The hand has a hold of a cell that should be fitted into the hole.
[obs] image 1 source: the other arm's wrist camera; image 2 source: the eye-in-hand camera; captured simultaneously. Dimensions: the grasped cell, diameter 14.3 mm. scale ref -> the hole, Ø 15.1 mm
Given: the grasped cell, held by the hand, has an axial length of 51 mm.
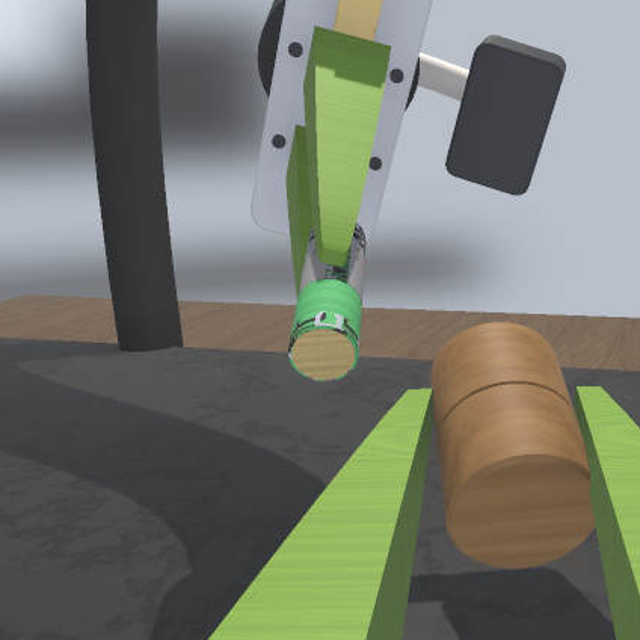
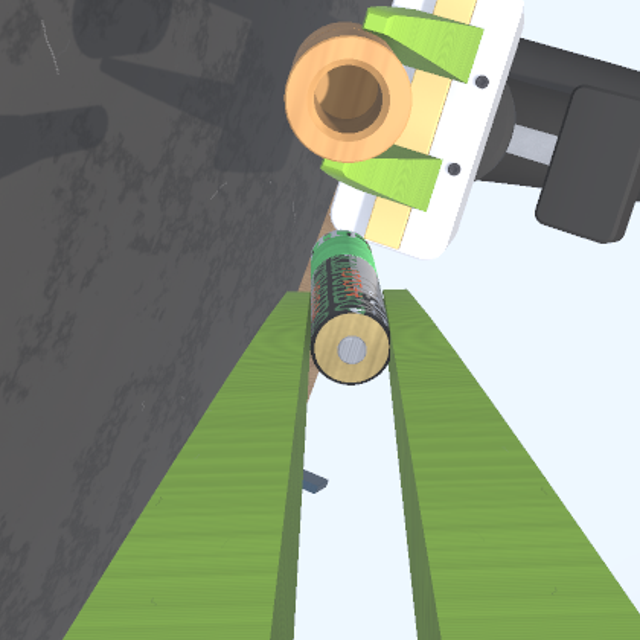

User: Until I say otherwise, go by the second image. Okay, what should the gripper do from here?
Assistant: Shift the cell 1.6 mm right and 36.4 mm up in the image. Then slide it straight in.
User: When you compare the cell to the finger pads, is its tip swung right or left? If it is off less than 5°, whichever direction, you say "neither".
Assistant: neither
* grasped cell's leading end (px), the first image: (323, 355)
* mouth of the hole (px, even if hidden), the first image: (494, 375)
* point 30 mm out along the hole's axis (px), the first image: (477, 301)
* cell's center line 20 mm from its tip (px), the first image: (329, 302)
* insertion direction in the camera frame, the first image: [0.13, 0.54, -0.83]
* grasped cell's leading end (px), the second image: (341, 259)
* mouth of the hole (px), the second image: (348, 100)
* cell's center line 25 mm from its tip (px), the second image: (346, 297)
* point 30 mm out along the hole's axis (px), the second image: (352, 127)
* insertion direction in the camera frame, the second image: [-0.03, -0.29, 0.96]
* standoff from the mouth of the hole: 0.3 mm
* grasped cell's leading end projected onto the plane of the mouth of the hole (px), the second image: (341, 258)
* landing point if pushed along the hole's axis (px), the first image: (323, 356)
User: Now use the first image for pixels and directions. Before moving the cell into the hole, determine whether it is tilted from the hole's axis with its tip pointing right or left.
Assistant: left
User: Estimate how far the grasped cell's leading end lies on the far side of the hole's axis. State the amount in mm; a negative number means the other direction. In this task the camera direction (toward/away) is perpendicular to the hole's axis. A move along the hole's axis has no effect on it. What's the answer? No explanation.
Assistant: -9.0
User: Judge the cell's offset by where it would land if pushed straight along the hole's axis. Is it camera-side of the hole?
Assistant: Yes.
